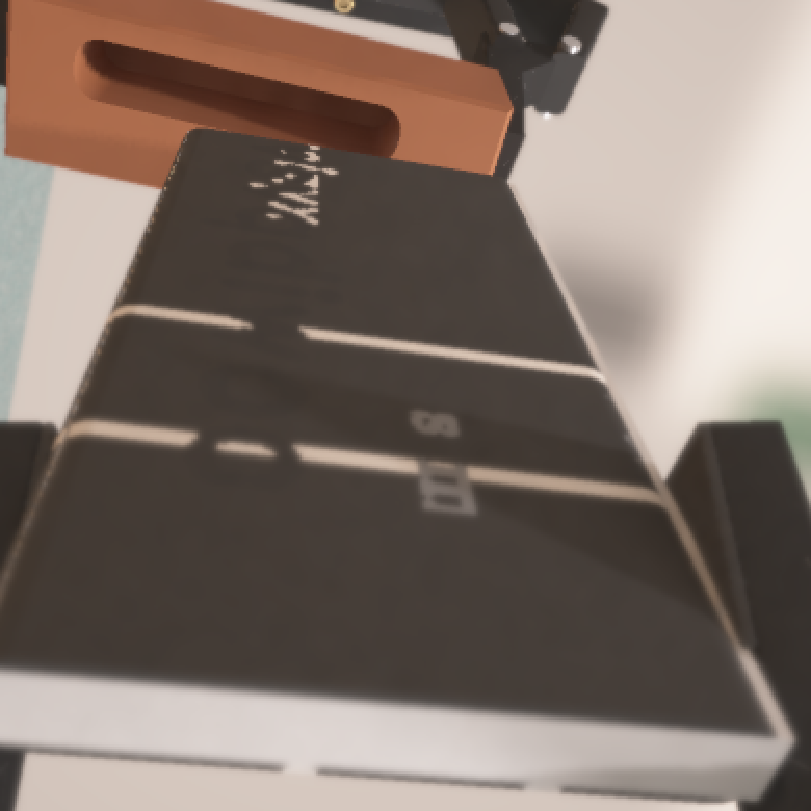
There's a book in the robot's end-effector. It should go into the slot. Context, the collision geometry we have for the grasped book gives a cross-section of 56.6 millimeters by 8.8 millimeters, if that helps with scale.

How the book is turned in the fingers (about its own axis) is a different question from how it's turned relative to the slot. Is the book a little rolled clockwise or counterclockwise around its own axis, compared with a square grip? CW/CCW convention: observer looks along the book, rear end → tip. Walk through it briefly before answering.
Across its tip, its midline runs from (181, 149) to (508, 202)
Square in the fingers, that would run from (182, 179) to (513, 174)
So it's rolled about 10° clockwise
Answer: Clockwise
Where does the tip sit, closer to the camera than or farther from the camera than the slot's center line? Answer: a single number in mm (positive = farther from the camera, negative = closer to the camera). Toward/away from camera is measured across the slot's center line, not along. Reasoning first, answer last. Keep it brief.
Tip at (349, 176), slot at (240, 103)
Gap along the axis ≈ 15.8 mm
Pushed straight in, it lands at (351, 146)
Its miss has a component of 13.2 px farther from the camera
Scale that way ≈ 5.39 px/mm
Offset = 13.2 / 5.39 = 2.4 mm
Answer: 2.4
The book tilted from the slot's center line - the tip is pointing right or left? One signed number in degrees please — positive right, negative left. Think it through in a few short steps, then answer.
Tip at (349, 176)
50 mm back along its center line: (358, 309)
If it were straight, that would be at (340, 317)
The difference has a component of 15.5 px right
At about 7.93 px/mm, that's 15.5 / 7.93 = 2.0 mm
Its rear end leans asin(2.0 / 50) = 2° that way, so its tip points left
Answer: -2
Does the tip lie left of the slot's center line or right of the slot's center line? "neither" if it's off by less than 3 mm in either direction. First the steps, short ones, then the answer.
Tip at (349, 176), slot at (240, 103)
Gap along the axis ≈ 15.8 mm
Pushed straight in, it lands at (351, 146)
Its miss has a component of 117.9 px right
Scale that way ≈ 5.56 px/mm
Offset = 117.9 / 5.56 = 21.2 mm
Answer: Right
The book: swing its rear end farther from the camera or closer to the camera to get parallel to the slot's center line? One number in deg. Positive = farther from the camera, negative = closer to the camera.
2
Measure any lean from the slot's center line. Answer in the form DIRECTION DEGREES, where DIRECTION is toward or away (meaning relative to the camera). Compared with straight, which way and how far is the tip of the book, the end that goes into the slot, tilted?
away 2
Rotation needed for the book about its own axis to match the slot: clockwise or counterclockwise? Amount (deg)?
Clockwise, 3 deg
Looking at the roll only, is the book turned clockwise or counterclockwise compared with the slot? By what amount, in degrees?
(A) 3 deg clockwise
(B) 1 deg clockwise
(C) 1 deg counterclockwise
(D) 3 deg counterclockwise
D
